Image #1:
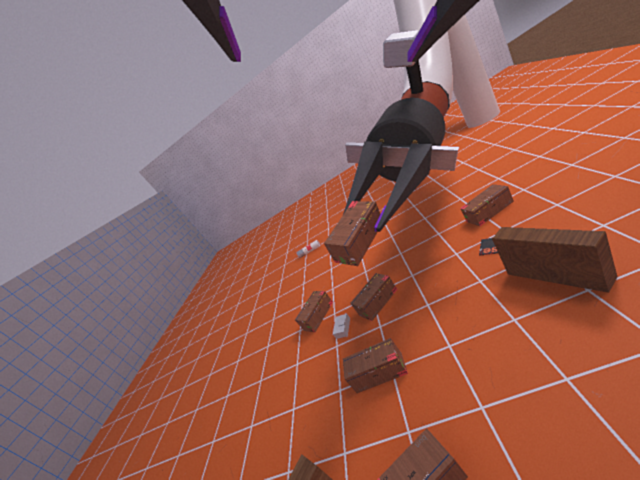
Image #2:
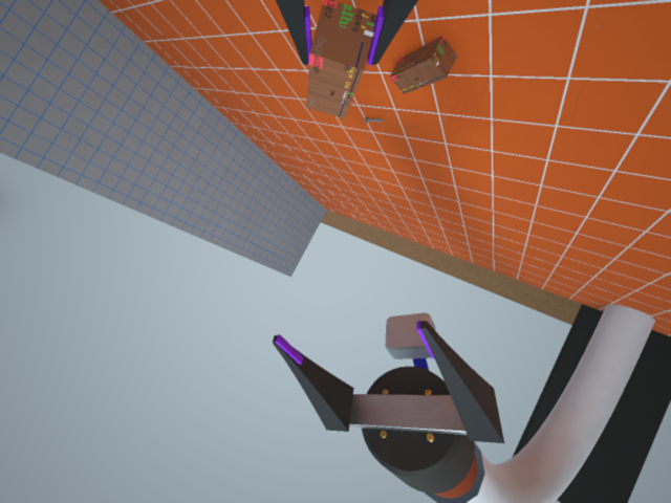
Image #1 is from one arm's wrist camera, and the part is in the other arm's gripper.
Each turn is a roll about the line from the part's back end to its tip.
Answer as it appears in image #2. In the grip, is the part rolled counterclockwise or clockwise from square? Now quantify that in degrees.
clockwise, 15°

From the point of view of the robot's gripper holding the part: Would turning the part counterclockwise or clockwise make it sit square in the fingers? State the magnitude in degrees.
counterclockwise, 15°

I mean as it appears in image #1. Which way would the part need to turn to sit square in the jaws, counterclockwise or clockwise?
clockwise

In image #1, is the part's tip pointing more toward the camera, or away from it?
toward
